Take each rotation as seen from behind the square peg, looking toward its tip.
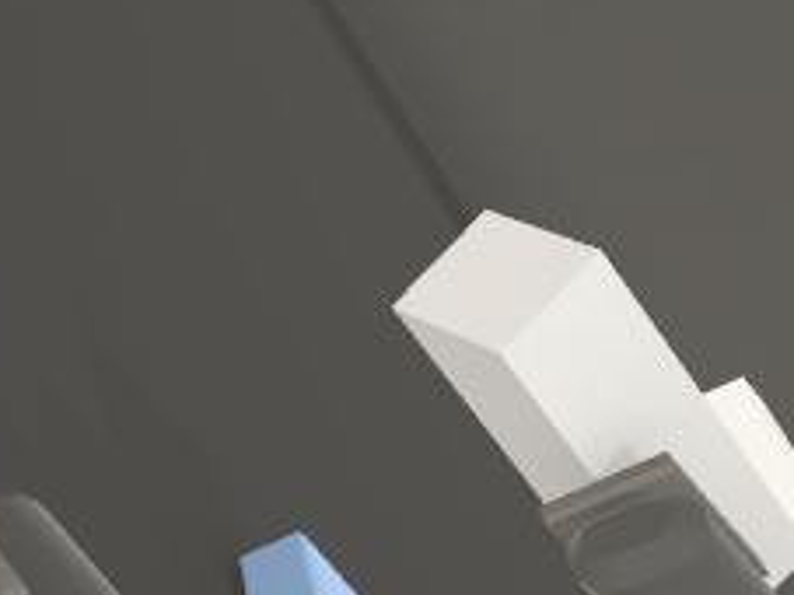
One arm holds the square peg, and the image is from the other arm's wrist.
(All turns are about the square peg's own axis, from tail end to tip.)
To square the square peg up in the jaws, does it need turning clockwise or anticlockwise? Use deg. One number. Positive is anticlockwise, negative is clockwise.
31
